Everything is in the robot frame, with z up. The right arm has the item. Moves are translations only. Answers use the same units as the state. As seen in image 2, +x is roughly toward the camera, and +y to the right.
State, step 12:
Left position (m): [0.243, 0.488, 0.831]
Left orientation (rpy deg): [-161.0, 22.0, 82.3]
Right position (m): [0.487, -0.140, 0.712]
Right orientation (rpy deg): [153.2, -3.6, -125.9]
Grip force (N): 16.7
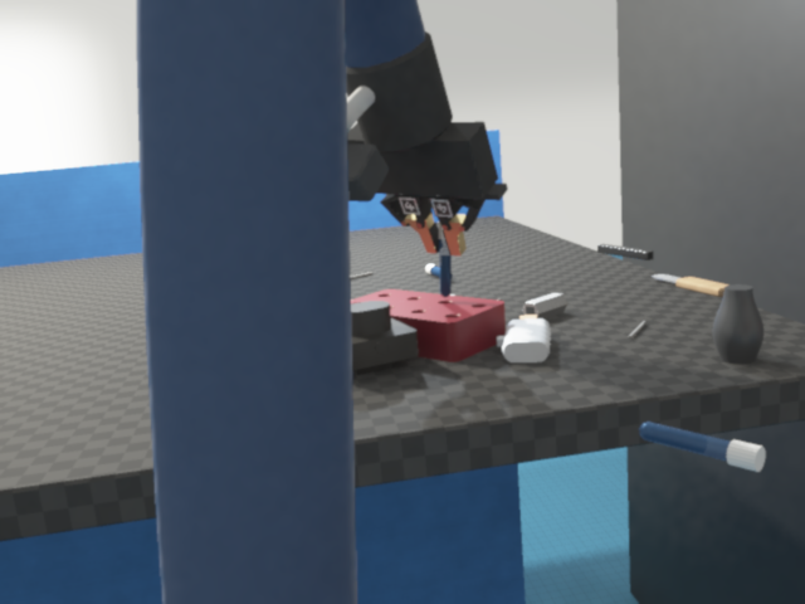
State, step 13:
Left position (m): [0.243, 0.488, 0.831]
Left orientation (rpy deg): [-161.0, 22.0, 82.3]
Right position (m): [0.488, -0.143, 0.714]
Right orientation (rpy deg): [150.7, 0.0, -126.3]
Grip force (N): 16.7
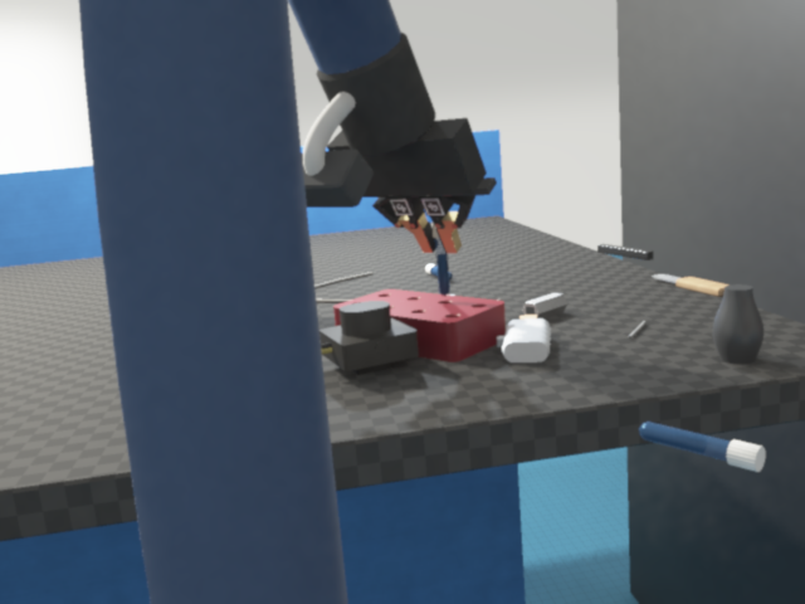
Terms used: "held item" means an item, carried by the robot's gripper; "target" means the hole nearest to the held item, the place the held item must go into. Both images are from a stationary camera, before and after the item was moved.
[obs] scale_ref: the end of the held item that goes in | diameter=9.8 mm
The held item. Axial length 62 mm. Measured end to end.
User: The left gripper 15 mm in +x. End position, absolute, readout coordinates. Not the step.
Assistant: [0.258, 0.488, 0.831]
